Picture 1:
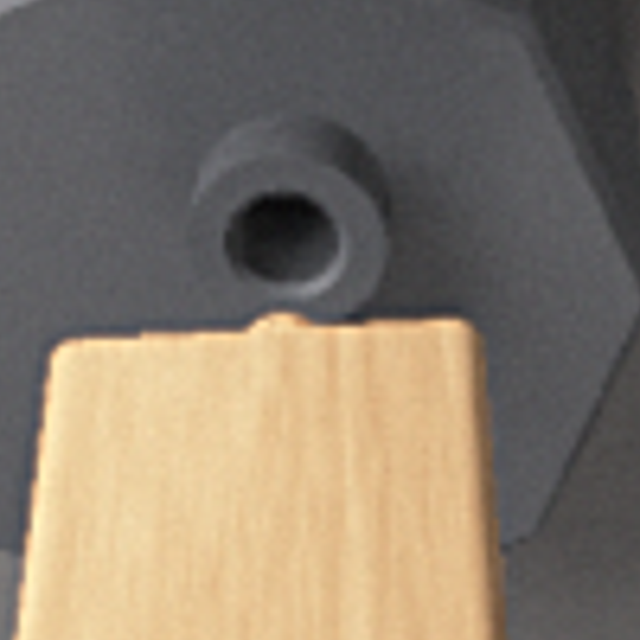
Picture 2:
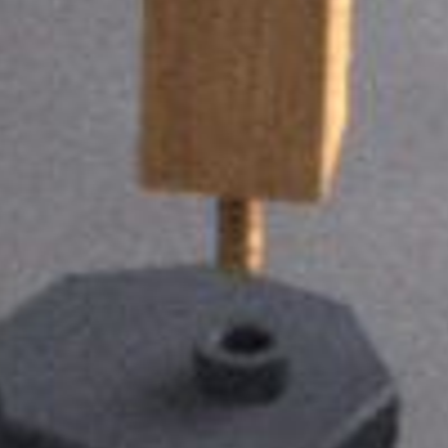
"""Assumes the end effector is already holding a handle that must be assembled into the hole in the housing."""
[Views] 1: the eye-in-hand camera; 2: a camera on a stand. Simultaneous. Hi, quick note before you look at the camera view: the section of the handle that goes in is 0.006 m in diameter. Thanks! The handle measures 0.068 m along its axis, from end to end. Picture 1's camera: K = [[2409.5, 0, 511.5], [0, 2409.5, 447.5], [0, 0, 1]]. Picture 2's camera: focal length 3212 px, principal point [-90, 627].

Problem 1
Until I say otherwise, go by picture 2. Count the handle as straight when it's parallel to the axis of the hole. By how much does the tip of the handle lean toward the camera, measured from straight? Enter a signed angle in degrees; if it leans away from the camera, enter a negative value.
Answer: -4°
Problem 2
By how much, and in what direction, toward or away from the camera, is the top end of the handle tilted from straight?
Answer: 4° toward the camera
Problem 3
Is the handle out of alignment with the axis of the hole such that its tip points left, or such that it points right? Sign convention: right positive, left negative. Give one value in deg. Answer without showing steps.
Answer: 1
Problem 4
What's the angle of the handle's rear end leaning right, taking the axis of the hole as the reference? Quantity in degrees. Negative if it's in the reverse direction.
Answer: -1
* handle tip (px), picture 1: [284, 350]
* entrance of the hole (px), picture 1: [286, 245]
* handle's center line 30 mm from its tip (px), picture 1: [280, 626]
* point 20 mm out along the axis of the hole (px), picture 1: [264, 395]
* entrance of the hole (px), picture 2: [243, 339]
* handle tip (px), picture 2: [236, 265]
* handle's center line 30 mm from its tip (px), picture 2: [244, 73]
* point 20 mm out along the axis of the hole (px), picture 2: [251, 212]
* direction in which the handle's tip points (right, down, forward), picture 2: [0.03, 0.79, 0.61]
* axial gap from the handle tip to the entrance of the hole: 11.9 mm
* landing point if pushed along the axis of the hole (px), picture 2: [232, 340]
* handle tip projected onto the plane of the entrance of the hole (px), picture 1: [296, 263]
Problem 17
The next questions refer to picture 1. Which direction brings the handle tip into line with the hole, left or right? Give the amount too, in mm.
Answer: left, 0.9 mm
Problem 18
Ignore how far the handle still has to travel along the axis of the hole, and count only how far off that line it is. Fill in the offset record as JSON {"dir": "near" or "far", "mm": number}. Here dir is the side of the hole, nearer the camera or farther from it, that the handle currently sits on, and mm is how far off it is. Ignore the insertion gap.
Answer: {"dir": "far", "mm": 1.4}
